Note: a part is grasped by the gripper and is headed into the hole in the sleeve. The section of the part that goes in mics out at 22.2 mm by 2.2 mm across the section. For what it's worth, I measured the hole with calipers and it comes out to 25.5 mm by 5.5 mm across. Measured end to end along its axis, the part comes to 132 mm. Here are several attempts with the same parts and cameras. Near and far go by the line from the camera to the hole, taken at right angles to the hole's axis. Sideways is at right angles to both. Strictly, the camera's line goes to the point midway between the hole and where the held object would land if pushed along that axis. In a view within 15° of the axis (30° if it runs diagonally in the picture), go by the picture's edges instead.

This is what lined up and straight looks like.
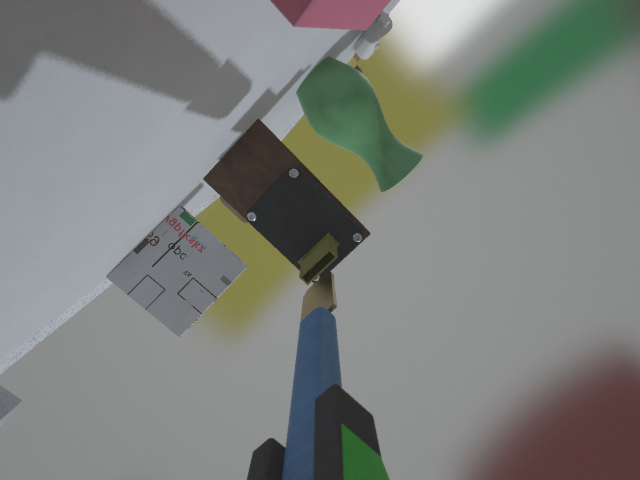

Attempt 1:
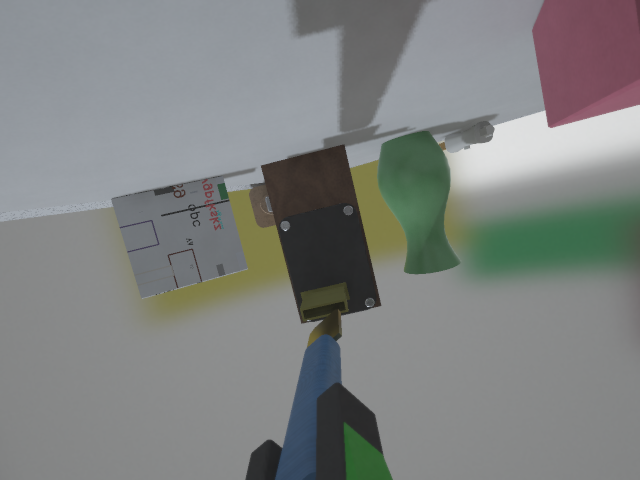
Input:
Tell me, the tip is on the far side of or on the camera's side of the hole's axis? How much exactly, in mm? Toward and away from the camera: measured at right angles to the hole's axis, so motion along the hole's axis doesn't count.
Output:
5.0 mm to the far side
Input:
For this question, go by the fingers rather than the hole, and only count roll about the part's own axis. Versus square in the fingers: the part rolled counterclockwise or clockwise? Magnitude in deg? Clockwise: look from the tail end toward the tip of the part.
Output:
1° clockwise
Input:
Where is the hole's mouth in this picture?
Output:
(324, 310)
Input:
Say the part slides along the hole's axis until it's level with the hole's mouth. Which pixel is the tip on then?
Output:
(325, 318)

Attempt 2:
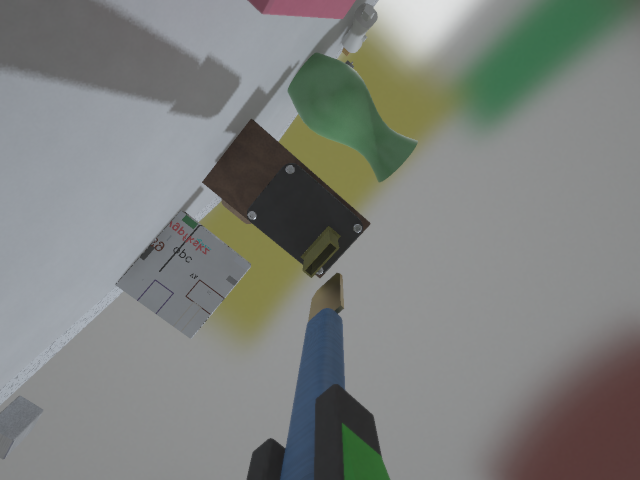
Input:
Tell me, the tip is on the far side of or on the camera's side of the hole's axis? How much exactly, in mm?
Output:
4.8 mm to the far side
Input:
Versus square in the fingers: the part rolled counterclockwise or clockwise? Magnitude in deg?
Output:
0°
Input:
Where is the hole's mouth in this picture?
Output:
(320, 259)
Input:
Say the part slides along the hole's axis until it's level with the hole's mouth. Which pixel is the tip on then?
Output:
(326, 266)

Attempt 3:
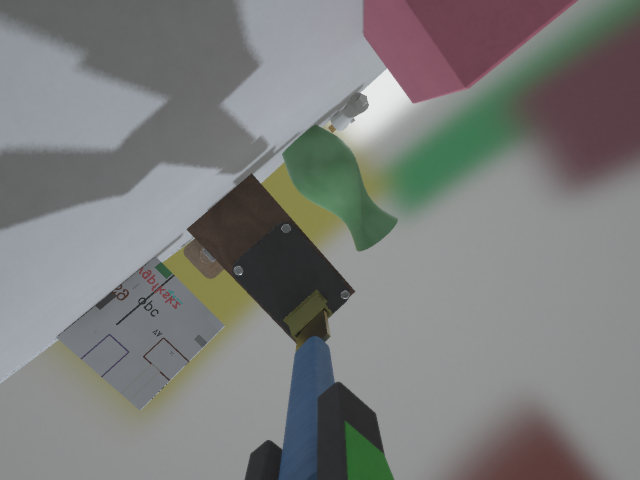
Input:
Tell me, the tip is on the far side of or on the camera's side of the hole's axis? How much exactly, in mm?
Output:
5.9 mm to the camera's side
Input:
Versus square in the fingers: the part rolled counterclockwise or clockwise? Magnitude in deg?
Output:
2° counterclockwise
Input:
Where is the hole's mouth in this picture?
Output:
(312, 324)
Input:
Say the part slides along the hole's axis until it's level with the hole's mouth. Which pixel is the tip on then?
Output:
(309, 316)

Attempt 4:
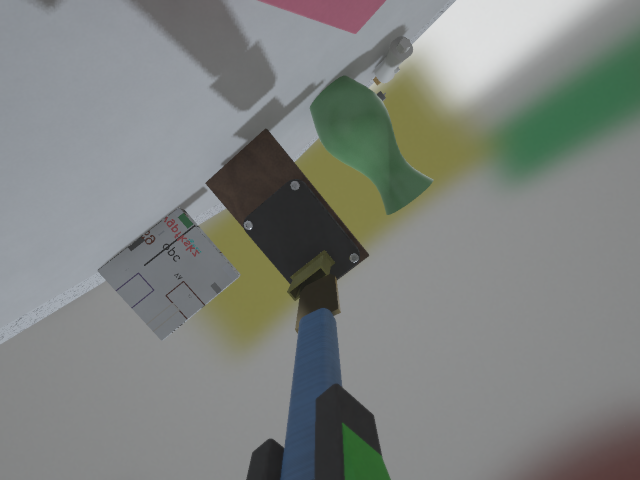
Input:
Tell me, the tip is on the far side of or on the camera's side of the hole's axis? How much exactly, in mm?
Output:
7.9 mm to the camera's side
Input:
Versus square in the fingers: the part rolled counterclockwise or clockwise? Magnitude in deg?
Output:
17° clockwise
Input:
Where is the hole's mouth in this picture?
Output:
(307, 283)
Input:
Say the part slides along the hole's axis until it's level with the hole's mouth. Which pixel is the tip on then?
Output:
(319, 274)

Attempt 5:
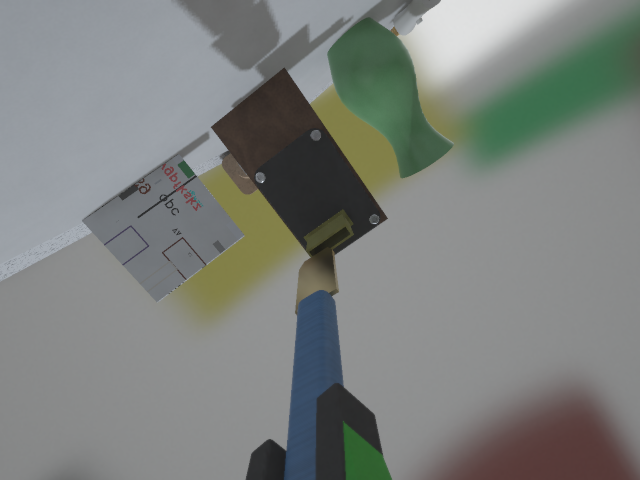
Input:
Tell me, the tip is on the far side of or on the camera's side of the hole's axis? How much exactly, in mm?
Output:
6.3 mm to the far side
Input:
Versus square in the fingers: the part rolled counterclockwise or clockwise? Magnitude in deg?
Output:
10° clockwise
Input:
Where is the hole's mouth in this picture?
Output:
(329, 243)
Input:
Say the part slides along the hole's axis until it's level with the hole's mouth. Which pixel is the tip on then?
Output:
(316, 254)

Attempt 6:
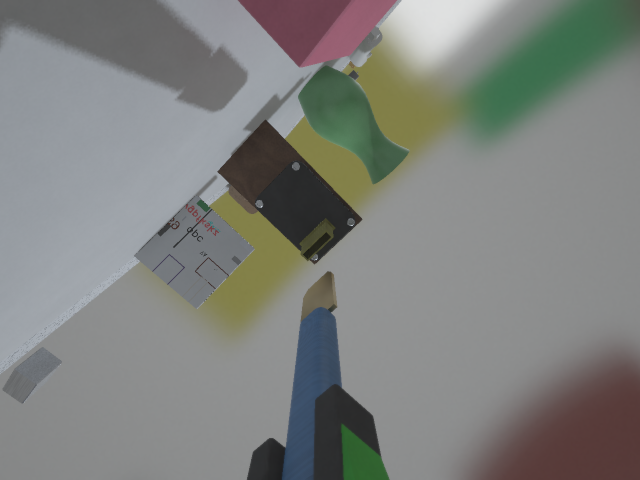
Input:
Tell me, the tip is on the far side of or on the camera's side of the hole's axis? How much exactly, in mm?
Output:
2.9 mm to the far side
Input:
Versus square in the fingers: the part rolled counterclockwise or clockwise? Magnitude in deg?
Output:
0°
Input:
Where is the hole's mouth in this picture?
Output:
(316, 245)
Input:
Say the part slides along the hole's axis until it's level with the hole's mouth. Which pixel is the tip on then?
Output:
(318, 249)

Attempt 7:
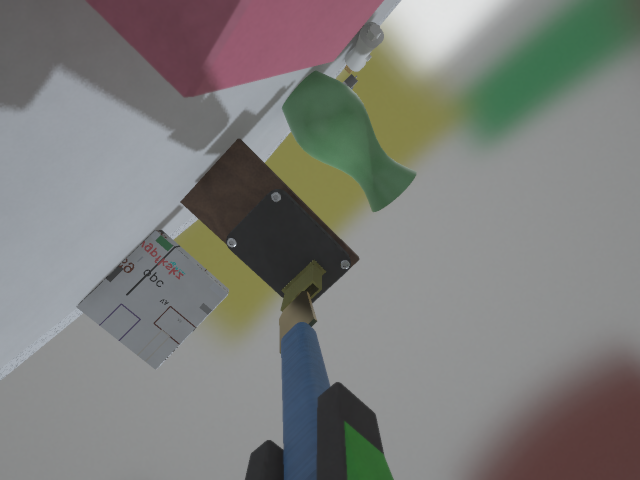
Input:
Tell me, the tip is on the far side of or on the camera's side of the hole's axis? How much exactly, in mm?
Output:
0.6 mm to the camera's side
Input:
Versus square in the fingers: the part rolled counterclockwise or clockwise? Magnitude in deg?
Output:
0°
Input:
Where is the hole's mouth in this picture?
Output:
(301, 299)
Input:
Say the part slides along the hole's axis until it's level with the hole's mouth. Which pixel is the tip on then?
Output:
(294, 297)
